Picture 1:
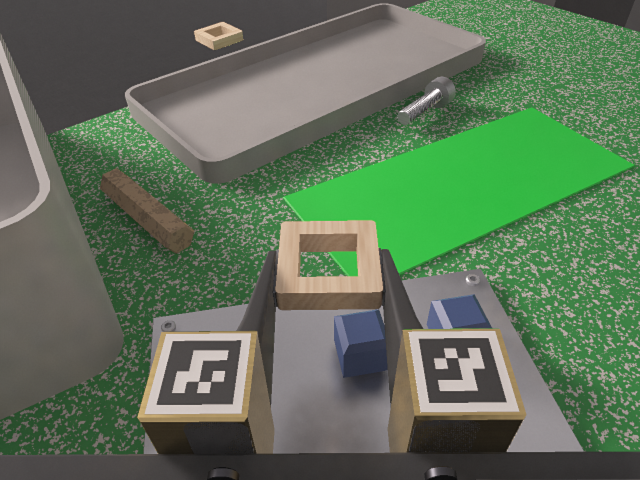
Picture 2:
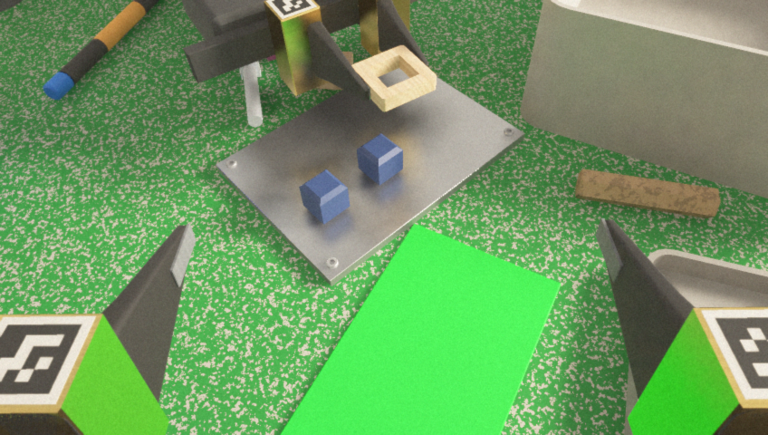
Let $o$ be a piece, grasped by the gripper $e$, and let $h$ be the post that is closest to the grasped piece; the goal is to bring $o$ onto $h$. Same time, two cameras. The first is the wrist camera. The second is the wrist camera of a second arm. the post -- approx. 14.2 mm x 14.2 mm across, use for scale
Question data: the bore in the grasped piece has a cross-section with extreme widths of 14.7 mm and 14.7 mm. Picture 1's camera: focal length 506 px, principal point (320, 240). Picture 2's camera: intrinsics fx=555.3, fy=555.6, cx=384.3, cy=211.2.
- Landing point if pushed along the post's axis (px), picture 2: (394, 133)
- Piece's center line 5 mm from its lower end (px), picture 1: (328, 258)
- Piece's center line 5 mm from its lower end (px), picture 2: (393, 73)
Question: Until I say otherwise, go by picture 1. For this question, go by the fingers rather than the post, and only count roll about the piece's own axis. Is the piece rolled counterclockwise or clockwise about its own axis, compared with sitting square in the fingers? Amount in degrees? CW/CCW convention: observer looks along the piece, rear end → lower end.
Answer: 0 degrees
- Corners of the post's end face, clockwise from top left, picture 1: (341, 316), (374, 311), (384, 338), (348, 344)
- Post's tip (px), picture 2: (379, 146)
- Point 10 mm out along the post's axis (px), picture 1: (363, 305)
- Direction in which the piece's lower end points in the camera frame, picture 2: [0.03, 0.62, 0.79]
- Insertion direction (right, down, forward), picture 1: [0.02, 0.72, 0.69]
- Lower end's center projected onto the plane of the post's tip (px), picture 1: (329, 335)
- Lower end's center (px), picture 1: (328, 272)
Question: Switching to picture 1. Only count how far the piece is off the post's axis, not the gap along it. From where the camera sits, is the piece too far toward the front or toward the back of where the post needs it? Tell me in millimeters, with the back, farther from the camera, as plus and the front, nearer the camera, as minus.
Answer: -3.5 mm
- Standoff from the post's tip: 27.2 mm
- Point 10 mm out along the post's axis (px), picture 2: (378, 129)
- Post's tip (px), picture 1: (362, 327)
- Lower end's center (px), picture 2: (393, 84)
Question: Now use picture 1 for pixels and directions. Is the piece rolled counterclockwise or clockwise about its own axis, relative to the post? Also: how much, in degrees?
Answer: Clockwise, 10 degrees
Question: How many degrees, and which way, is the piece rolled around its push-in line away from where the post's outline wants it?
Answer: 10° clockwise.
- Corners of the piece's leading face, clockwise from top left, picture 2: (351, 78), (402, 57), (436, 89), (383, 113)
